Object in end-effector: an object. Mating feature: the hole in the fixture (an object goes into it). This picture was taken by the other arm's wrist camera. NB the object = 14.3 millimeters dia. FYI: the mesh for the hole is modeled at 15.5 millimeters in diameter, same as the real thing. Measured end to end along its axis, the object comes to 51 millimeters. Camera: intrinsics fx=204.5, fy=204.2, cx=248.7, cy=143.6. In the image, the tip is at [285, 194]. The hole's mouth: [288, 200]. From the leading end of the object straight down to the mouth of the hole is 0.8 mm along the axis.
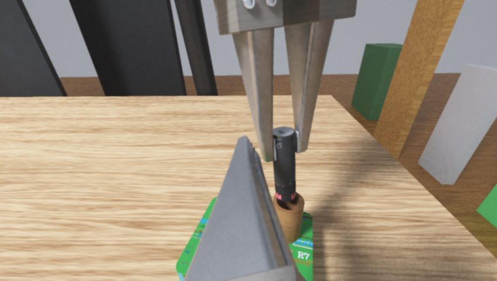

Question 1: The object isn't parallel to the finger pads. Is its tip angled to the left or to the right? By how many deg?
0 deg
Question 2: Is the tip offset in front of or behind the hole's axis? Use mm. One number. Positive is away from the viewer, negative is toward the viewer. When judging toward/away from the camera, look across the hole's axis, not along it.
4.3
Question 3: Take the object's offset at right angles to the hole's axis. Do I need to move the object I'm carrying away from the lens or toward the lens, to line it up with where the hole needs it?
I need to move it toward the lens.
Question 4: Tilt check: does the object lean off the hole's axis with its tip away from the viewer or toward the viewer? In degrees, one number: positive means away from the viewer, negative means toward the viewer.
0
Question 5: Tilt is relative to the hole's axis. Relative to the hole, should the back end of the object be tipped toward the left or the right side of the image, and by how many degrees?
Toward the right side, 6 degrees
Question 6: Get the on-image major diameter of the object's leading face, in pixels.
21
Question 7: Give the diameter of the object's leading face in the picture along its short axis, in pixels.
14
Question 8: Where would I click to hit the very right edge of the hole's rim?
[300, 202]
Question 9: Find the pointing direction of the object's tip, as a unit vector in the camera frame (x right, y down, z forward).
[0.12, 0.87, 0.48]
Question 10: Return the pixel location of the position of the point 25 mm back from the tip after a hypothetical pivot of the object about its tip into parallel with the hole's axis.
[288, 166]
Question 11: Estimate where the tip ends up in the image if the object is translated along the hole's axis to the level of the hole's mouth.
[285, 195]
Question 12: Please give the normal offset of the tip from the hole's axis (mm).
5.0
